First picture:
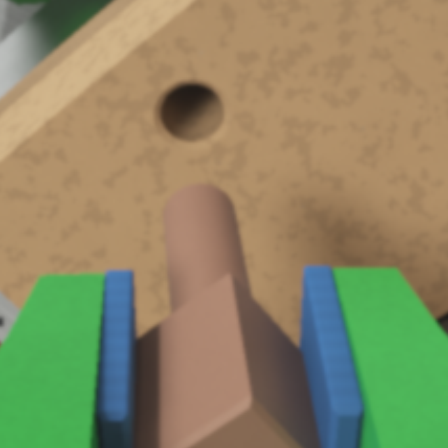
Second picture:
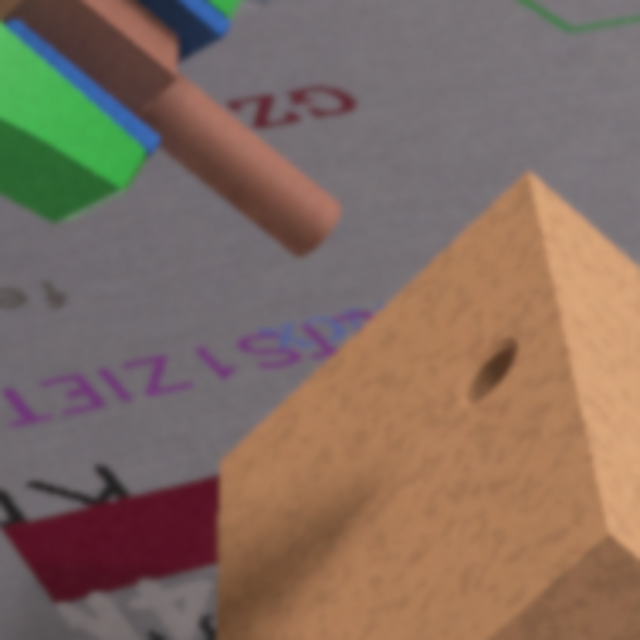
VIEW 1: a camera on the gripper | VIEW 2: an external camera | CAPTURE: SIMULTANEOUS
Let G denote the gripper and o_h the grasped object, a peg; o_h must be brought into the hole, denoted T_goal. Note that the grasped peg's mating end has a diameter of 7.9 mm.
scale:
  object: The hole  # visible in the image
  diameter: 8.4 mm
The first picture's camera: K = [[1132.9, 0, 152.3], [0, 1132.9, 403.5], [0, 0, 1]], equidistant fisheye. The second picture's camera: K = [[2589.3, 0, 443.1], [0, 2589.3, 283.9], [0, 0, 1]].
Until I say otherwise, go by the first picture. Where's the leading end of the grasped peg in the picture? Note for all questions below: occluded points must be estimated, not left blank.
(199, 216)
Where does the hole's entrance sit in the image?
(192, 115)
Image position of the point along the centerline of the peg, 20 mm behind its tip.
(212, 313)
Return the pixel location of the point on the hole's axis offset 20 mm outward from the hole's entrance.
(197, 184)
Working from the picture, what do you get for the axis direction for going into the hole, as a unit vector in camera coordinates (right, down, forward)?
[0.00, -0.61, 0.79]
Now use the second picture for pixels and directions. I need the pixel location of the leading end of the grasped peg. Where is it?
(317, 230)
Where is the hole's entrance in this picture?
(487, 371)
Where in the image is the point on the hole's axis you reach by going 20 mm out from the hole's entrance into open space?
(365, 270)
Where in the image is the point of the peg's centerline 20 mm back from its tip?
(186, 124)
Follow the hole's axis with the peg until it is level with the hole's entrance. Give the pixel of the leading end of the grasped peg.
(487, 371)
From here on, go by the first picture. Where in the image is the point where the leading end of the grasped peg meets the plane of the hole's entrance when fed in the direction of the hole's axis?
(192, 115)
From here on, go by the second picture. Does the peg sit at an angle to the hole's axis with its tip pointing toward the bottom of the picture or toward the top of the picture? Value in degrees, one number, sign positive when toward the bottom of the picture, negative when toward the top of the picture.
-0.8
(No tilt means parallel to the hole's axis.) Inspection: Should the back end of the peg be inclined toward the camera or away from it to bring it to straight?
The back end should be inclined 2.2° away from the camera.
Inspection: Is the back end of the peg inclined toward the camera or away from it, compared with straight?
The back end is inclined 2.2° toward the camera.
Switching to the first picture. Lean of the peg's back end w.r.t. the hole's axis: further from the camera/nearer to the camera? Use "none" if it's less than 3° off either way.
none
